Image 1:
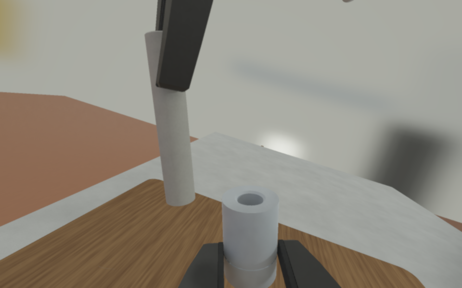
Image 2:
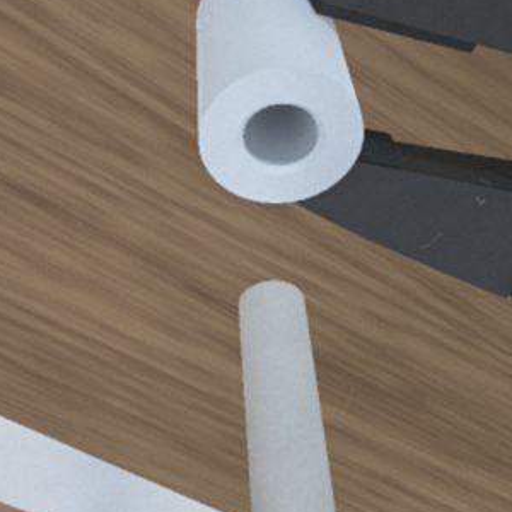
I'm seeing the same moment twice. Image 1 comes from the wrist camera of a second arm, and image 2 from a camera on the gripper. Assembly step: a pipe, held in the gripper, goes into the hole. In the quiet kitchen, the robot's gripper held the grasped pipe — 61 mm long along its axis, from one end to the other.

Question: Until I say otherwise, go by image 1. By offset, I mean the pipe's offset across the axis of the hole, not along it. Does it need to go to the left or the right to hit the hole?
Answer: right
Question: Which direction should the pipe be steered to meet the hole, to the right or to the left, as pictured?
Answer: It should be steered to the right.
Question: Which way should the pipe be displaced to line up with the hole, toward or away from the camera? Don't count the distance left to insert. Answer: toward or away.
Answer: away
